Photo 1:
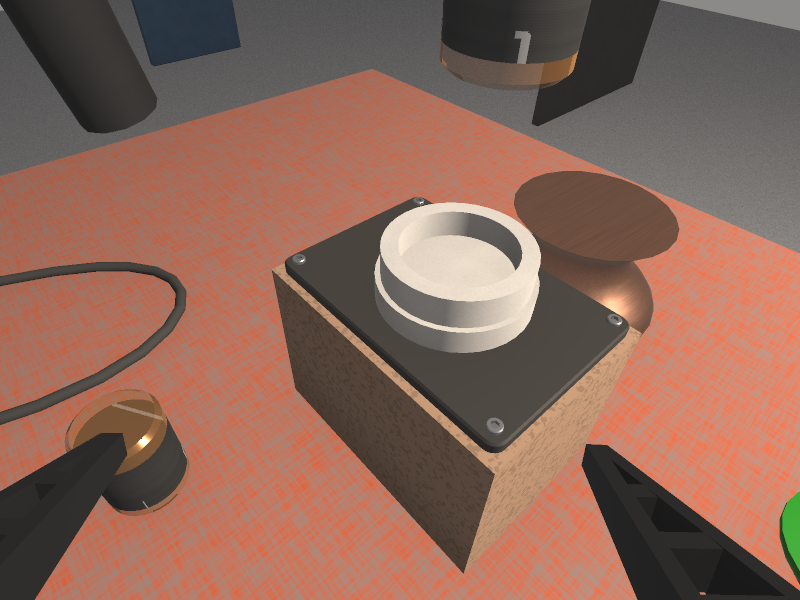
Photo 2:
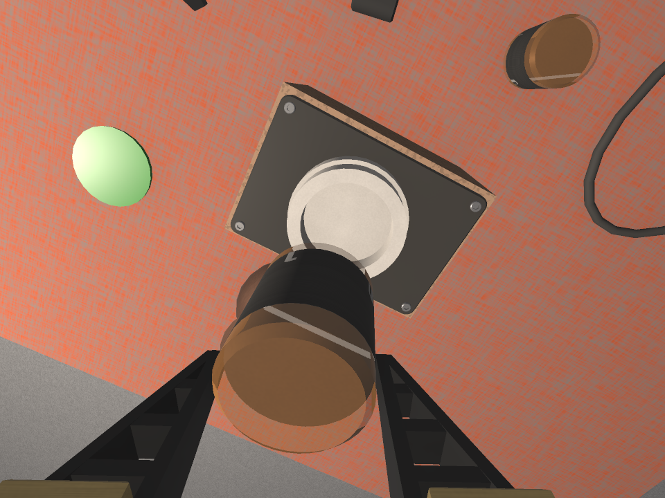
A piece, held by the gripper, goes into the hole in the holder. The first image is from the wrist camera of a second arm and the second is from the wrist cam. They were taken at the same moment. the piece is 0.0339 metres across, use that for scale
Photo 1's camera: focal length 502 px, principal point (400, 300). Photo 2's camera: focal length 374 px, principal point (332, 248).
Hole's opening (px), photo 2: (346, 228)
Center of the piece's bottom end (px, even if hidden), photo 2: (318, 291)
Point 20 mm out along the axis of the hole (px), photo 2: (343, 245)
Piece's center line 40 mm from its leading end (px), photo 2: (295, 383)
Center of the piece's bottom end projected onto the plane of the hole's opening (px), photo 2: (333, 227)
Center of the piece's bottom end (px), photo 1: (504, 68)
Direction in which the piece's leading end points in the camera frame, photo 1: [-0.02, 0.72, 0.69]
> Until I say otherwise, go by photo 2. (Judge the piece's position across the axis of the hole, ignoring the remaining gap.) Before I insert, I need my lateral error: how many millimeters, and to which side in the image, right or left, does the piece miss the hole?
6 mm, left
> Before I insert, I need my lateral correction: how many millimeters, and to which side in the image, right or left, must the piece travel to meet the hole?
6 mm, right
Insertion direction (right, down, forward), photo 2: [0.09, -0.38, 0.92]
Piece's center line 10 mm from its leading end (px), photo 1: (511, 25)
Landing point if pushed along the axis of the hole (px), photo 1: (475, 251)
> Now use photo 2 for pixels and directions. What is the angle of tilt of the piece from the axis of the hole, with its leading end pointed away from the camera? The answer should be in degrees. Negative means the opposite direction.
0
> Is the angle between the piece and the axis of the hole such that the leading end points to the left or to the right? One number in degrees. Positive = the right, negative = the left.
0
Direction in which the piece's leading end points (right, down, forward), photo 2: [0.09, -0.38, 0.92]
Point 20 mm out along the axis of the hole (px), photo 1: (466, 195)
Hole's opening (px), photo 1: (459, 246)
